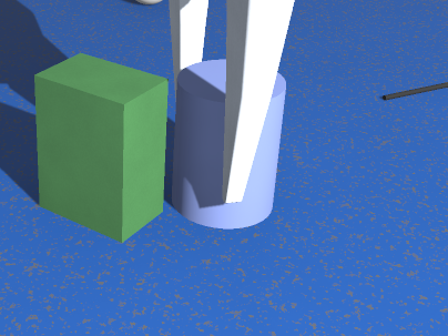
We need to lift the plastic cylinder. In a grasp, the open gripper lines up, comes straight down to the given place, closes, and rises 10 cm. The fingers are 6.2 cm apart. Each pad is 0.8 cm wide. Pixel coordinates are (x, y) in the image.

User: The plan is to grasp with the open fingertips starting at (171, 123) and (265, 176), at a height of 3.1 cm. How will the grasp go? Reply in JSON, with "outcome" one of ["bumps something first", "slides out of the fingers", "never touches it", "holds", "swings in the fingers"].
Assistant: {"outcome": "holds"}
